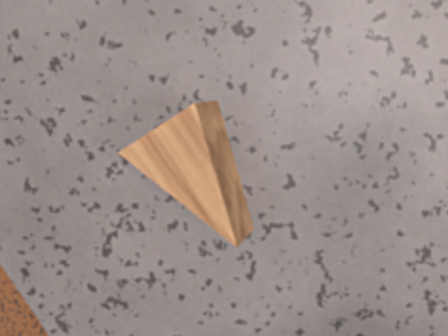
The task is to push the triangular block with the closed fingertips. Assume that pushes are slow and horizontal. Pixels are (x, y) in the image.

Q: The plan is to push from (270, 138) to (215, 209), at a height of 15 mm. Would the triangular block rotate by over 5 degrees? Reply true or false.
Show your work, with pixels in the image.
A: In the image, it goes mostly down.
The center of mass is at (196, 163). Projected to the push's height, it's at (200, 162).
The push's line passes right of the center of mass.
Pushing down, right of the center of mass, turns it clockwise.
Answer: true
